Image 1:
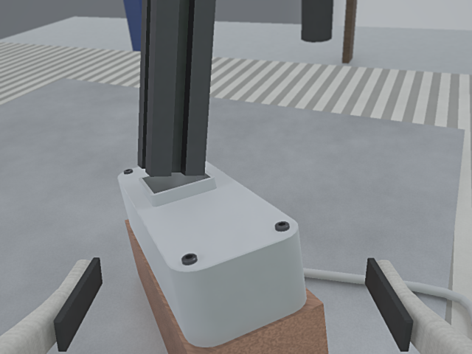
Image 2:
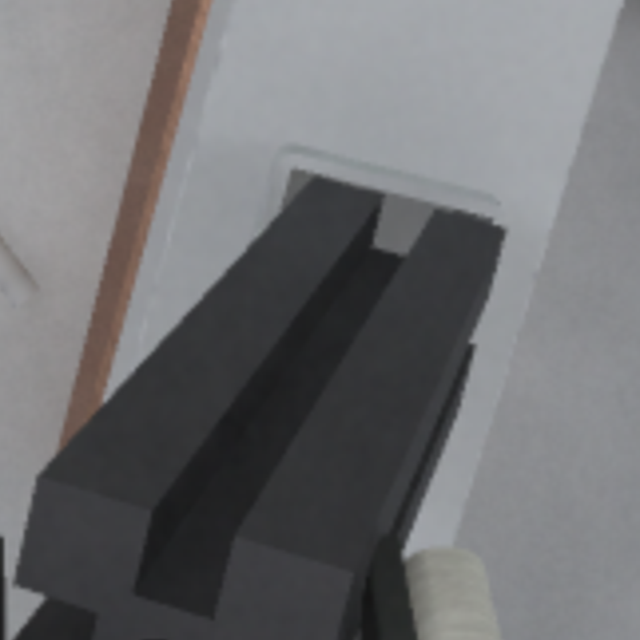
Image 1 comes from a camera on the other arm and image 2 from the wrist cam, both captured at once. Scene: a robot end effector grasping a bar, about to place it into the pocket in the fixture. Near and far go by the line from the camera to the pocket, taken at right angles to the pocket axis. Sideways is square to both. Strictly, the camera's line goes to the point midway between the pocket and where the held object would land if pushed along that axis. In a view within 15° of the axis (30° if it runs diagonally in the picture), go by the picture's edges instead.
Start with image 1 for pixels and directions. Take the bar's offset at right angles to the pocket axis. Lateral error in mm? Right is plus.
-1.2 mm
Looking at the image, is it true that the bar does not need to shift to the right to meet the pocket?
No
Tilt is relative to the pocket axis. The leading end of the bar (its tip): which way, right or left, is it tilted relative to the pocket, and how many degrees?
Left, 15°
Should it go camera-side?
No.
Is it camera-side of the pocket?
Yes.
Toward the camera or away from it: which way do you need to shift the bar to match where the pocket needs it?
Away
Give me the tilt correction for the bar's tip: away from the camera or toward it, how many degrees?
Away from the camera, 5°
